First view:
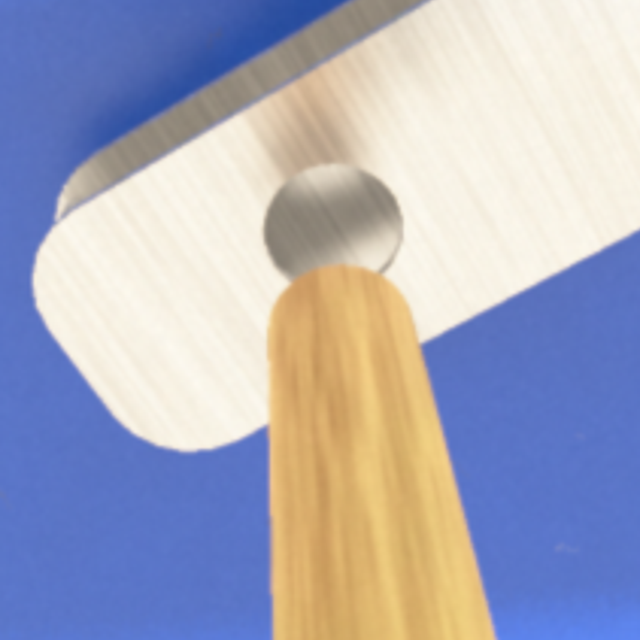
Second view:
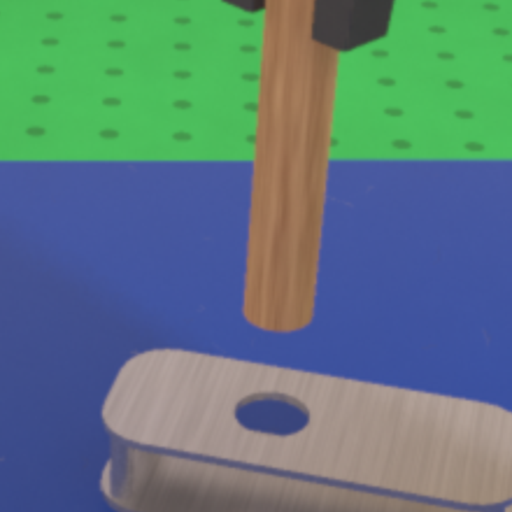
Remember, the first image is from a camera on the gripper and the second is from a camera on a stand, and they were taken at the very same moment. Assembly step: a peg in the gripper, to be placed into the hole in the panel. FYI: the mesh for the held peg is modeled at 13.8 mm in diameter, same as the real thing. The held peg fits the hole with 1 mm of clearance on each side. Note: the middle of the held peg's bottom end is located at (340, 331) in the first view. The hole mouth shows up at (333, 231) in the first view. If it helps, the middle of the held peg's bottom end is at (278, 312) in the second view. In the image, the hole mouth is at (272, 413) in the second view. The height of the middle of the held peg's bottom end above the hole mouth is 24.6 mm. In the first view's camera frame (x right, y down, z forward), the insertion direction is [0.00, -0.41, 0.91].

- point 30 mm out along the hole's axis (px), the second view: (283, 290)
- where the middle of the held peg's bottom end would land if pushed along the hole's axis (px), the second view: (269, 412)
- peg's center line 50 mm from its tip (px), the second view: (298, 79)

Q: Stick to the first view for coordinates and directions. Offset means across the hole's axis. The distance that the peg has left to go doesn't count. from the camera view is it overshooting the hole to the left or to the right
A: to the left

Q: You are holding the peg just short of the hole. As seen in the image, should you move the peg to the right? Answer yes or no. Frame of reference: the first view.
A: Yes

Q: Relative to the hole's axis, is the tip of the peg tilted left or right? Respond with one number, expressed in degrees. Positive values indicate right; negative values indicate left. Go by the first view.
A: 0
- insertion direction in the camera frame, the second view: [-0.03, 0.81, 0.58]
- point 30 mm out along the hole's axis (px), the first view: (352, 357)
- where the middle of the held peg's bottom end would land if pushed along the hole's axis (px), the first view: (326, 231)

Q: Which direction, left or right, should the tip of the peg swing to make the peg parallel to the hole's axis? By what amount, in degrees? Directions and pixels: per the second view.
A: 0°
